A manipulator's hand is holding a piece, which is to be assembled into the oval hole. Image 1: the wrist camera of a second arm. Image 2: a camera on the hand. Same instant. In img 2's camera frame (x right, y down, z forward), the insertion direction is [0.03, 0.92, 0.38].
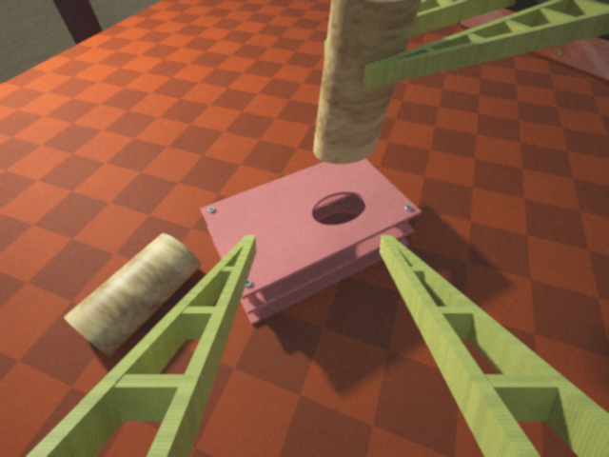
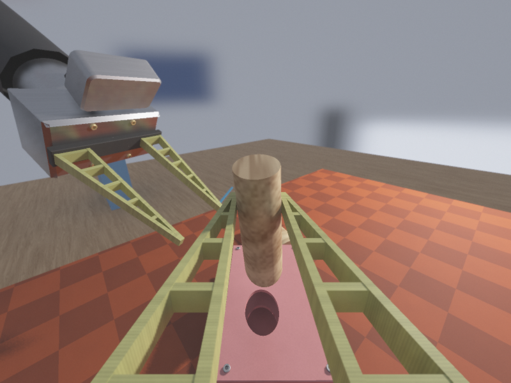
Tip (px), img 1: [345, 147]
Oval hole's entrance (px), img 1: [339, 207]
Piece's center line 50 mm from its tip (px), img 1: [369, 37]
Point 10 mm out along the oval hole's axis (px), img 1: [340, 195]
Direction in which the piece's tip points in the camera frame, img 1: [-0.08, 0.62, 0.78]
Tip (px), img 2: [263, 263]
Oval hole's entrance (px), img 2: [261, 310]
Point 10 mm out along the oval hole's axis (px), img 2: [261, 299]
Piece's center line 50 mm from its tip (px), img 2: [258, 192]
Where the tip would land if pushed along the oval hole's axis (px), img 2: [263, 311]
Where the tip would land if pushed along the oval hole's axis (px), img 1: [339, 206]

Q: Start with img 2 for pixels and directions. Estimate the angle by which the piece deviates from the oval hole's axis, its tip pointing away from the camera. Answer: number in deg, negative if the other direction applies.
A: 4

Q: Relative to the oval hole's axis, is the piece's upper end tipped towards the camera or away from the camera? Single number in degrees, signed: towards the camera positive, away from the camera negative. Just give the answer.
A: 4

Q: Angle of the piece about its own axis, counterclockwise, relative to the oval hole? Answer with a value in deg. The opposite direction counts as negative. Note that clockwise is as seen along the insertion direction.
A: 1

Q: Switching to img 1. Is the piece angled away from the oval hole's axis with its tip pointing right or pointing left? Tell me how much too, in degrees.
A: Left, 5 deg

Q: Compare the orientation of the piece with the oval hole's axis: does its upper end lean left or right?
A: Right
